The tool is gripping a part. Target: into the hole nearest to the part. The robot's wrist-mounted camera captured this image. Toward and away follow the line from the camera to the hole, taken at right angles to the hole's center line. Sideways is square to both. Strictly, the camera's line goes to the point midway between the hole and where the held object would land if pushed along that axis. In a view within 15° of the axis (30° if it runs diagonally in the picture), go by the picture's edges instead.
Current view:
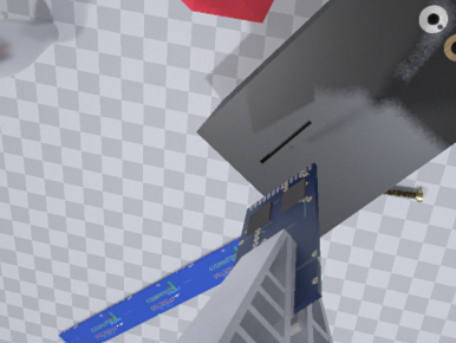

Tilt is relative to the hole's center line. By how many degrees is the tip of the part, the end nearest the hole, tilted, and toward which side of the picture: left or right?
7° to the left
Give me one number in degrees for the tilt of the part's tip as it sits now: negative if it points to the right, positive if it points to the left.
+7°
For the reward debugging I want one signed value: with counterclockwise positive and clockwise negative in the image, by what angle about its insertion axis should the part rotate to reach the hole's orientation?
7°
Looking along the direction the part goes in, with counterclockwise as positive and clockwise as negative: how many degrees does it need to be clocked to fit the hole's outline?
7°
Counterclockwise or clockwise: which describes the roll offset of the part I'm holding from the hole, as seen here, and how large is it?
Clockwise, 7°.
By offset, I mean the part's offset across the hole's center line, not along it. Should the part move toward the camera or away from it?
away
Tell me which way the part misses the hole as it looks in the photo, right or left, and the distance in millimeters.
Right, 5.2 millimeters
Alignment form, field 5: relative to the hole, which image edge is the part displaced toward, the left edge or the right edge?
Right edge
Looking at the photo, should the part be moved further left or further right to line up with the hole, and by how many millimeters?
Further left, 5.2 mm
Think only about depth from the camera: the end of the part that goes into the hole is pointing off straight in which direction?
Away from the camera
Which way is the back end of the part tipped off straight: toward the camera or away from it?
The back end is tipped toward the camera.
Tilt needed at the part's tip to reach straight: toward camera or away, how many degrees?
Toward, 8°
